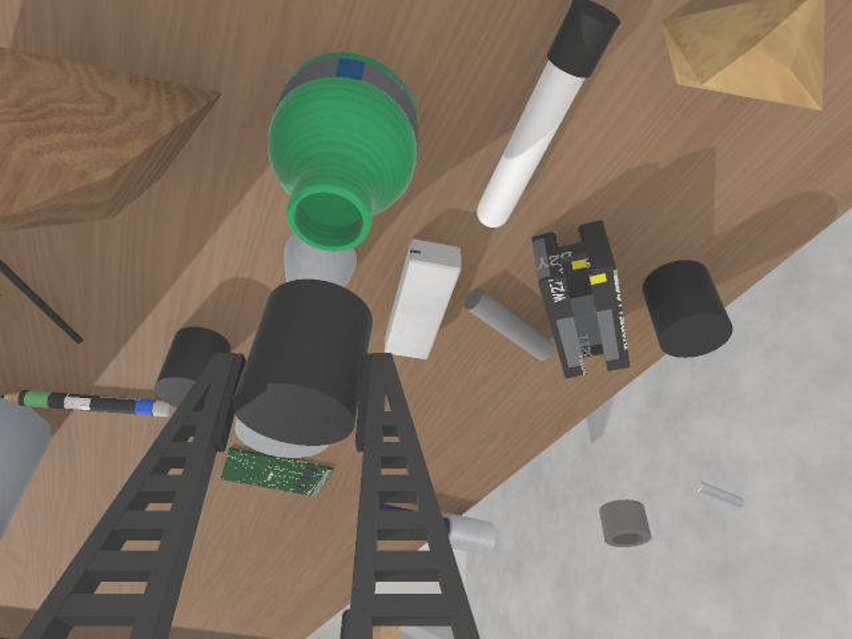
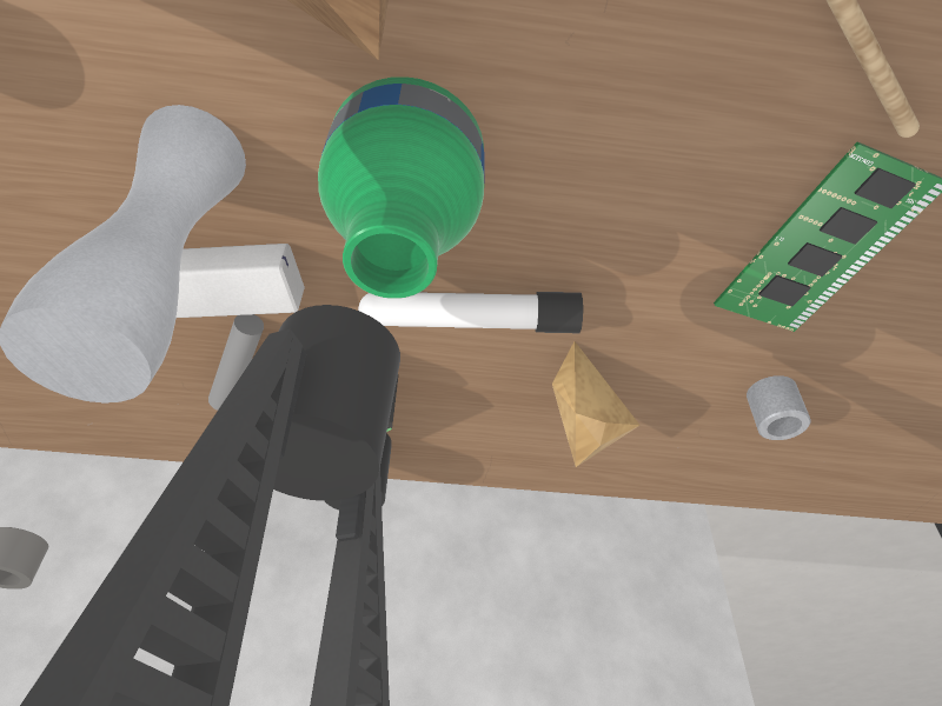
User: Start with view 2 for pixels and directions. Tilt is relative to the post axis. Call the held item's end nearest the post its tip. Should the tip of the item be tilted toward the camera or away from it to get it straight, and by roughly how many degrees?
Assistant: Toward the camera, 2.0°
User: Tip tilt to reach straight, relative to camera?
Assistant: 2.0° toward the camera.
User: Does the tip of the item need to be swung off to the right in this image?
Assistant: No.
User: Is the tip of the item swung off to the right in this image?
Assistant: Yes.
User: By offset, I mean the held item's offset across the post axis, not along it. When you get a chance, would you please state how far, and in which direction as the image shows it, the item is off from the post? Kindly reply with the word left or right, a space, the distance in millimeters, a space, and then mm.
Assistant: left 7.4 mm
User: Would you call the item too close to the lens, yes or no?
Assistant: No
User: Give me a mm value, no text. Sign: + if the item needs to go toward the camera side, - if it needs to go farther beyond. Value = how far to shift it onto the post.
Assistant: 4.6
